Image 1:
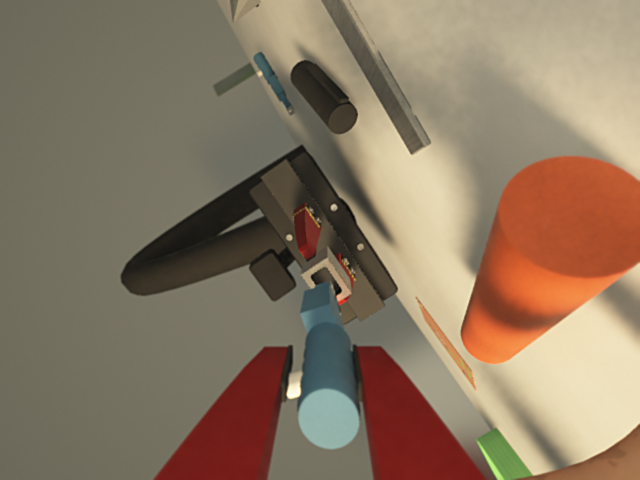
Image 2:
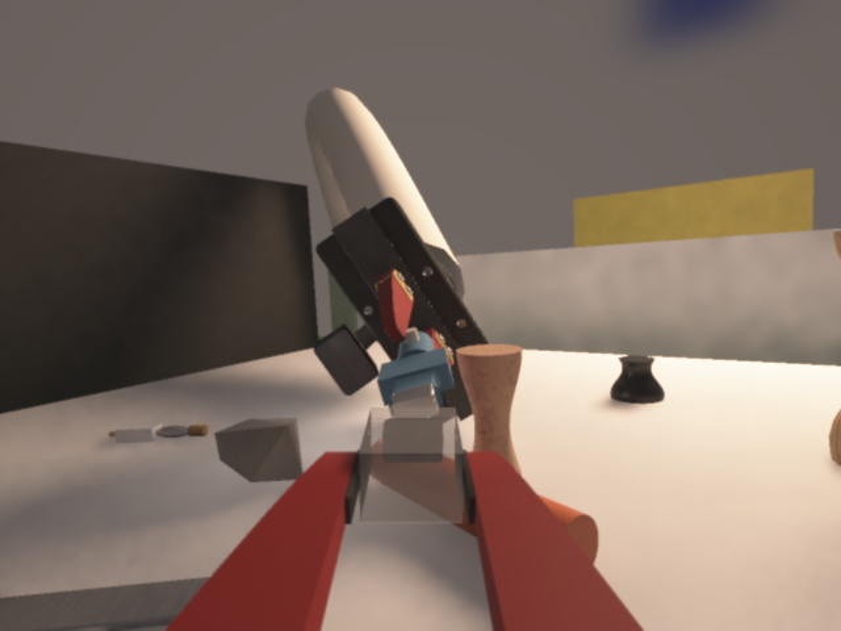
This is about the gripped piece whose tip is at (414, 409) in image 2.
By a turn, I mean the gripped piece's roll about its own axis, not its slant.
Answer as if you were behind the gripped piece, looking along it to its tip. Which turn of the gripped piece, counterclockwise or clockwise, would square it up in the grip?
Clockwise
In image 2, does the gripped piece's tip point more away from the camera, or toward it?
Toward
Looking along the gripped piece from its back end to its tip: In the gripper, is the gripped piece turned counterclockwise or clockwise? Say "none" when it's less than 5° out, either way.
Counterclockwise
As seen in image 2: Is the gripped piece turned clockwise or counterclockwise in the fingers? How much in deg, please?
18° clockwise
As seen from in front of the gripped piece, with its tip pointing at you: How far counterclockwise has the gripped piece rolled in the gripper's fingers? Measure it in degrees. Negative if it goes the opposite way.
-18
